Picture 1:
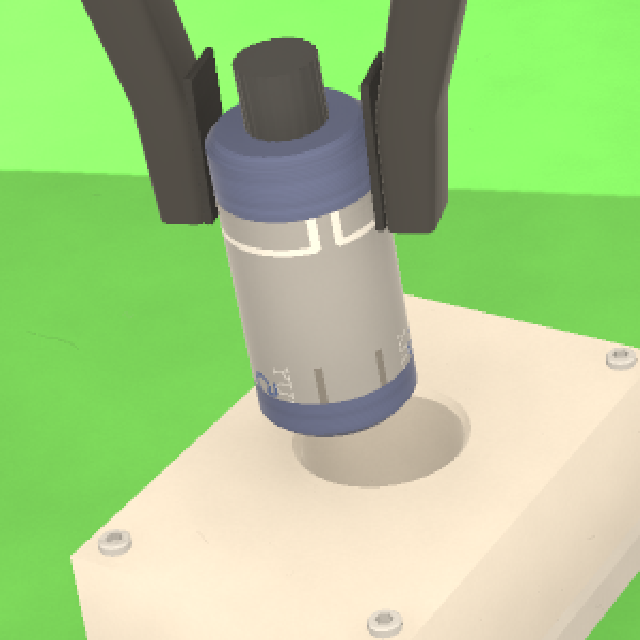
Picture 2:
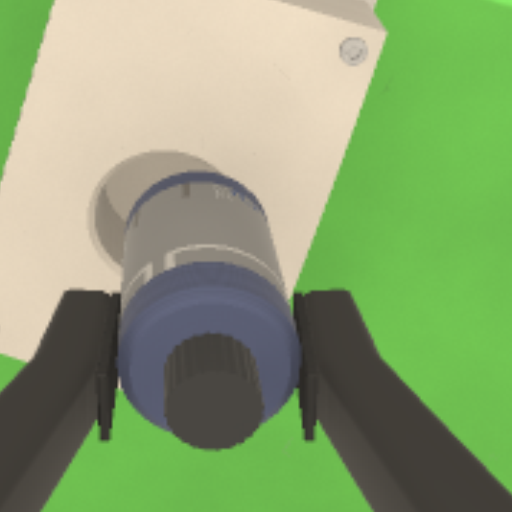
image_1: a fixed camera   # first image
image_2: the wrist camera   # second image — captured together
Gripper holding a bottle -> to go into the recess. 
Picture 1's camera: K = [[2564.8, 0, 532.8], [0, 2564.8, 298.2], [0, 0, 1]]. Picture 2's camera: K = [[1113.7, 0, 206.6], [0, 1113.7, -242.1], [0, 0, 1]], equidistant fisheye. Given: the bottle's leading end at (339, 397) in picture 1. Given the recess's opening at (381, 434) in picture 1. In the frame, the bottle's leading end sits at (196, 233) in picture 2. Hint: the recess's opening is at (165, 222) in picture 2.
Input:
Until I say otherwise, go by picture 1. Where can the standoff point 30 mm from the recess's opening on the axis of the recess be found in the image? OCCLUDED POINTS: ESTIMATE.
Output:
(364, 293)
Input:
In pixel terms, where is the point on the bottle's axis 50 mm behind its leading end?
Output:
(293, 154)
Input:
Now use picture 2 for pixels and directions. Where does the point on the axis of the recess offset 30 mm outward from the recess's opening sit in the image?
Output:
(159, 285)
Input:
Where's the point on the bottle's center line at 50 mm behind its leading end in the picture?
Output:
(208, 352)
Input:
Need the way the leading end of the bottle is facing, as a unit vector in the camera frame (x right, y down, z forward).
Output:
[-0.05, 0.02, 1.00]
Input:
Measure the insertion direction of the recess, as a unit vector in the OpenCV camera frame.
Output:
[0.00, 0.00, 1.00]
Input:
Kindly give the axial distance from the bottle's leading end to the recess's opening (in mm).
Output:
9 mm
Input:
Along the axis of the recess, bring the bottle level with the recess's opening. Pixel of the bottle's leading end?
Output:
(197, 216)
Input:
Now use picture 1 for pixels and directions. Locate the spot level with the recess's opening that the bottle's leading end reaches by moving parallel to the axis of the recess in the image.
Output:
(344, 436)
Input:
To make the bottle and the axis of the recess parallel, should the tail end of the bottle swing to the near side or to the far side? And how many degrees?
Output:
0 deg
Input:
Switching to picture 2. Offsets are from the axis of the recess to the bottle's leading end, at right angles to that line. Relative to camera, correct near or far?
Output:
Far
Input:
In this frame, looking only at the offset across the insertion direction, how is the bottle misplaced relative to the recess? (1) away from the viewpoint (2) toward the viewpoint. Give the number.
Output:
2
